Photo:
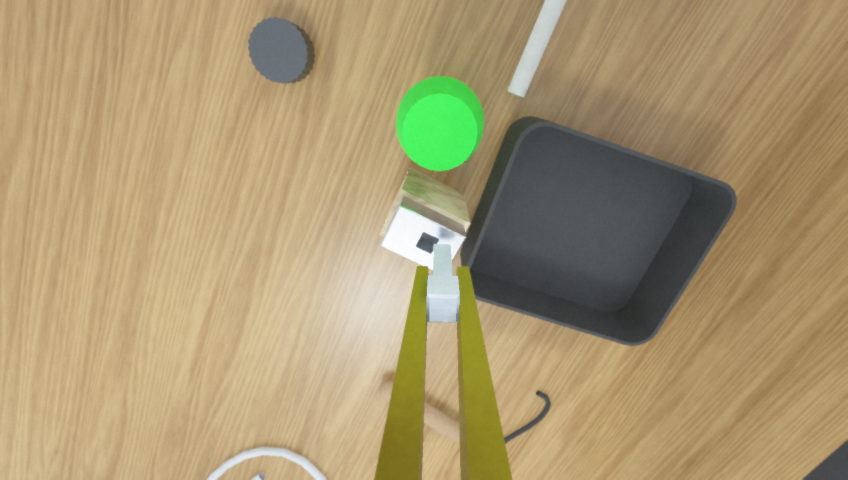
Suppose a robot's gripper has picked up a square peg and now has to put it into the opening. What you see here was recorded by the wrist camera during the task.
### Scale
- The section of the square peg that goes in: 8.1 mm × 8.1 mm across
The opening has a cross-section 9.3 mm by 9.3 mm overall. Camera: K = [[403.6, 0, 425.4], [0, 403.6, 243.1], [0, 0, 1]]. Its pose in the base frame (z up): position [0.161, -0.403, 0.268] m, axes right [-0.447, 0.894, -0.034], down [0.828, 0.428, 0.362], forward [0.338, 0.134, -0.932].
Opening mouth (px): (427, 243)
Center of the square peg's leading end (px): (442, 252)
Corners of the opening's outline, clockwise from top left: (423, 231), (439, 239), (431, 254), (414, 246)
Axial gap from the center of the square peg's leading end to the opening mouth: 10.0 mm
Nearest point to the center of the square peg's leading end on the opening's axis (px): (426, 250)
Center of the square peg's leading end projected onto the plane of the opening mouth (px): (442, 244)
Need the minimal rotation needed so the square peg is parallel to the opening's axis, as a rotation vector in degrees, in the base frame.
[0, 0, 0]
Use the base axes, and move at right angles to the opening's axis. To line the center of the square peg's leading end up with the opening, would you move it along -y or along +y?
-y
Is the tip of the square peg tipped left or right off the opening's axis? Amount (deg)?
0°
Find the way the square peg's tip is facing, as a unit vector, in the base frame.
[0.00, 0.00, -1.00]
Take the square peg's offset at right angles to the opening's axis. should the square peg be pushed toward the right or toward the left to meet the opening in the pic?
toward the left
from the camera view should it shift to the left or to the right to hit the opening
to the left
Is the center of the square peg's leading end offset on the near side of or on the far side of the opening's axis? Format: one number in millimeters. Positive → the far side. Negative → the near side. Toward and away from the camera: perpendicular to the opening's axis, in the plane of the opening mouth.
0.5
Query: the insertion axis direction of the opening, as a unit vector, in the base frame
[0.00, 0.00, -1.00]
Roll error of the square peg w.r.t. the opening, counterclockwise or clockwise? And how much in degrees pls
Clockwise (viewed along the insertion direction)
26° counterclockwise
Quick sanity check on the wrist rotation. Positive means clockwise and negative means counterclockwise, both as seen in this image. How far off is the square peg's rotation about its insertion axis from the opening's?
-26°
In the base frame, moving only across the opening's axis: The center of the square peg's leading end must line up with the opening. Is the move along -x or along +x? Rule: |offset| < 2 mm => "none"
+x
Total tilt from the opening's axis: 0°
